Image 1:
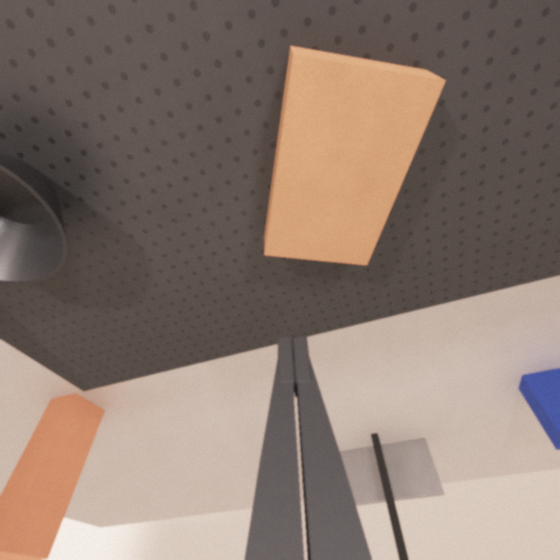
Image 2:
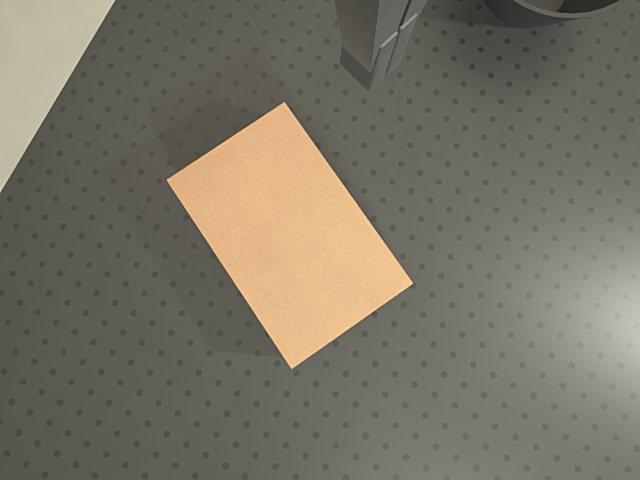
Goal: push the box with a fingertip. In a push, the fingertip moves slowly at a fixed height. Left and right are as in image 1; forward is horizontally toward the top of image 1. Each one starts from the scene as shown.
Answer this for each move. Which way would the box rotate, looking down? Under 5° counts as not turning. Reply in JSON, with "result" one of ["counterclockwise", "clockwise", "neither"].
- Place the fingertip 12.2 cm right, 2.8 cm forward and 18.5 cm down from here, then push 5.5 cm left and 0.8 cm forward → {"result": "counterclockwise"}
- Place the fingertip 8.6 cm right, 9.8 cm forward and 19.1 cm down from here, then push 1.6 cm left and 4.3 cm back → {"result": "neither"}
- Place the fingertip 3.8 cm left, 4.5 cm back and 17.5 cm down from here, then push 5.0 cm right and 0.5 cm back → {"result": "counterclockwise"}
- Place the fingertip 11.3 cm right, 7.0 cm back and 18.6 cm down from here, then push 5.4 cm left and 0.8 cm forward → {"result": "clockwise"}
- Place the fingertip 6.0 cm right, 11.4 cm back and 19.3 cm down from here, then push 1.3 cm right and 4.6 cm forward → {"result": "counterclockwise"}
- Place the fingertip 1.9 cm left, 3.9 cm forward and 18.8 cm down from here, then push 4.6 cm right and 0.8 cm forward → {"result": "clockwise"}
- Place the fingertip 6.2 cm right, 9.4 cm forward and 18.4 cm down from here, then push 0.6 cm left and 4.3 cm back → {"result": "neither"}
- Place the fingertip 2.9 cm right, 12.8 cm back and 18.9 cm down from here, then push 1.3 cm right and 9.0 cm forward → {"result": "neither"}
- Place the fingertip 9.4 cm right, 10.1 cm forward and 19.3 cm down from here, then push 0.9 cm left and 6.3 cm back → {"result": "clockwise"}
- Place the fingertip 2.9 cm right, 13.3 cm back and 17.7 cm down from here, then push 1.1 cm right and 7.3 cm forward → {"result": "neither"}
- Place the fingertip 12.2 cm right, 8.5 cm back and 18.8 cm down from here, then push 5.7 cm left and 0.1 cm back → {"result": "clockwise"}
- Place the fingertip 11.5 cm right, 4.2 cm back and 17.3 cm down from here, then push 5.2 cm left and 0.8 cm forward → {"result": "clockwise"}
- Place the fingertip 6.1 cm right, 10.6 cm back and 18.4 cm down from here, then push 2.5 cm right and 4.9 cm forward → {"result": "counterclockwise"}
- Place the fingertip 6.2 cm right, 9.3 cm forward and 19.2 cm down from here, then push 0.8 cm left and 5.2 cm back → {"result": "neither"}
